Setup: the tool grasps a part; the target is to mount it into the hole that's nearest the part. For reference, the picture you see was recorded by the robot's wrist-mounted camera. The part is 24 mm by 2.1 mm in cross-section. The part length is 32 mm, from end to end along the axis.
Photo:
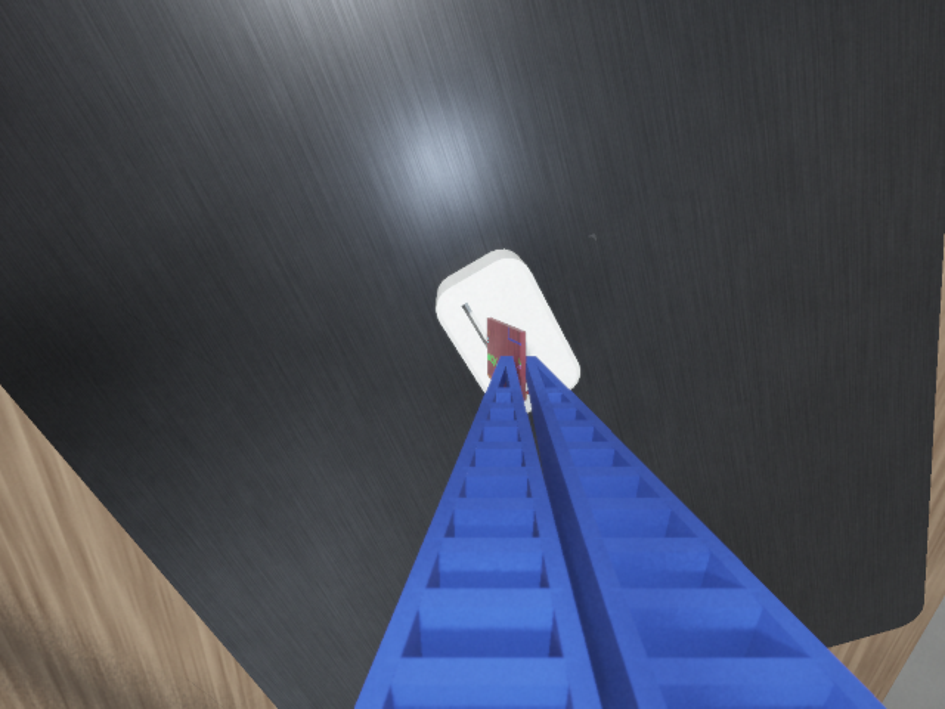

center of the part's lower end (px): [489, 347]
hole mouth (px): [479, 330]
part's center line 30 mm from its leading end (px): [520, 365]
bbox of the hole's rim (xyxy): [460, 302, 497, 356]
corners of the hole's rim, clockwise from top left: [460, 305], [467, 302], [497, 353], [491, 356]
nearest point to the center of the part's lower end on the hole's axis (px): [480, 332]
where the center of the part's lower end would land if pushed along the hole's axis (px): [488, 345]

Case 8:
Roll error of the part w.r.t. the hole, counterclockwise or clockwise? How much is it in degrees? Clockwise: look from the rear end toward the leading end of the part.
clockwise, 30°

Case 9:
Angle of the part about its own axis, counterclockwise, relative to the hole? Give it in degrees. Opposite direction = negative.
-30

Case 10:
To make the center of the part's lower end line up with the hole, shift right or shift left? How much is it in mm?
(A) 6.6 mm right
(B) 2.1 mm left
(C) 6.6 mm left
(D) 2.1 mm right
B

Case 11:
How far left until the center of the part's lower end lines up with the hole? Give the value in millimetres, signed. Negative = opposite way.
2.1

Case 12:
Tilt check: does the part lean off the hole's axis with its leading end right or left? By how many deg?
left, 17°

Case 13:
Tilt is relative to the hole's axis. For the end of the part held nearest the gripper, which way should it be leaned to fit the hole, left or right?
left

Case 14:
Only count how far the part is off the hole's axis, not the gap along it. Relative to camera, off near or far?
Far

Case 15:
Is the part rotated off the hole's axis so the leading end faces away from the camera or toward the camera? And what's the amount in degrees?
away, 5°
